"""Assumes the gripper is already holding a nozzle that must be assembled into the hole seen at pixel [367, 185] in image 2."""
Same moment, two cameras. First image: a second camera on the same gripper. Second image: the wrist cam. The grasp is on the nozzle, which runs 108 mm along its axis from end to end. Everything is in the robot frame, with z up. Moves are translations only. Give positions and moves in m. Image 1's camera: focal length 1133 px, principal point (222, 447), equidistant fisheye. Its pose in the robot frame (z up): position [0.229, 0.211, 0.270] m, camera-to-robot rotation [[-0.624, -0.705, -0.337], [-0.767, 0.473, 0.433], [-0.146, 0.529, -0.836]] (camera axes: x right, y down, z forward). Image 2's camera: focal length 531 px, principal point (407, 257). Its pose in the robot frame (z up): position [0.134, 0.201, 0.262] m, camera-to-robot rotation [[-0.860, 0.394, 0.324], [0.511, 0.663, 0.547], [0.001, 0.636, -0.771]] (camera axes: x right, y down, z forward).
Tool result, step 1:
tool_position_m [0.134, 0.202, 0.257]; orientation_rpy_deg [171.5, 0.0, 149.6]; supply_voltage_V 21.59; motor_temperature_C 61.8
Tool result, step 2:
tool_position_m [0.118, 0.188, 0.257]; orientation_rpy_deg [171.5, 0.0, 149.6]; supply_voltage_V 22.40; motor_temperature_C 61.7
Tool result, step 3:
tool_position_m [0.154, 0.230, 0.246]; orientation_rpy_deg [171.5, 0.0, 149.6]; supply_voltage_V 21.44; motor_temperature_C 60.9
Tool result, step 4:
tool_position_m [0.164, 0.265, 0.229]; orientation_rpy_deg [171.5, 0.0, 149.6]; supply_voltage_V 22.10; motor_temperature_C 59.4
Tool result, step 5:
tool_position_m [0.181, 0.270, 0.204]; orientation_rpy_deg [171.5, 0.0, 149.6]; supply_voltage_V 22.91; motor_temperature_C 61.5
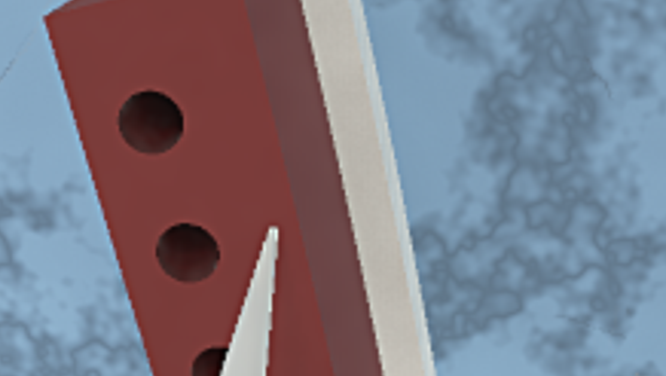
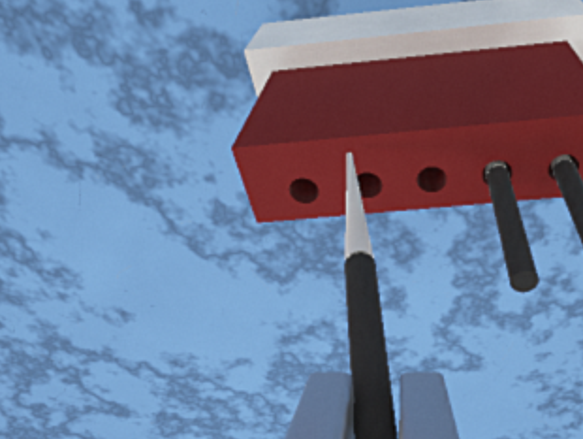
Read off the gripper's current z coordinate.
0.204
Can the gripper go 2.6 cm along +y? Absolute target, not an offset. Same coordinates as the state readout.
[0.181, 0.296, 0.204]
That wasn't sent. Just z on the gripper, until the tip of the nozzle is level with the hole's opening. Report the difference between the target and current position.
[0.000, 0.000, -0.006]
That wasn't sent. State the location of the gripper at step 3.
[0.154, 0.230, 0.246]
